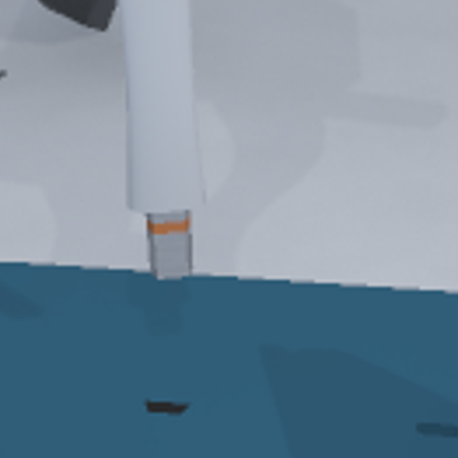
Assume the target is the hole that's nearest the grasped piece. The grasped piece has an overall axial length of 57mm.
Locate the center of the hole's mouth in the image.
(166, 407)
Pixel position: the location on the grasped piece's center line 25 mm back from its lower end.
(156, 31)
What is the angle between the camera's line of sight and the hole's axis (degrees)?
51°
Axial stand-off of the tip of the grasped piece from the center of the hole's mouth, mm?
17 mm
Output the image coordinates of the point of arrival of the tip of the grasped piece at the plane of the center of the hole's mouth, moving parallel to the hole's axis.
(177, 408)
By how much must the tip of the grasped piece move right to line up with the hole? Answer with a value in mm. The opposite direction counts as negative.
-1
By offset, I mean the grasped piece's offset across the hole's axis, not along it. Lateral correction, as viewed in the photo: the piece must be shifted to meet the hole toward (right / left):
Left
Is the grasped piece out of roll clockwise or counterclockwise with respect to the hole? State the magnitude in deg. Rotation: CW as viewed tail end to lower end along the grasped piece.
Unclear from this view: probably between 6° counterclockwise and 38° counterclockwise. A closer look or another angle would help.
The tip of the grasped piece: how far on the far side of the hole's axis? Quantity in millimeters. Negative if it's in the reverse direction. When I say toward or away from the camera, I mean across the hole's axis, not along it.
0
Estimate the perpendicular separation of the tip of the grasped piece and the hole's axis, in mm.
1 mm
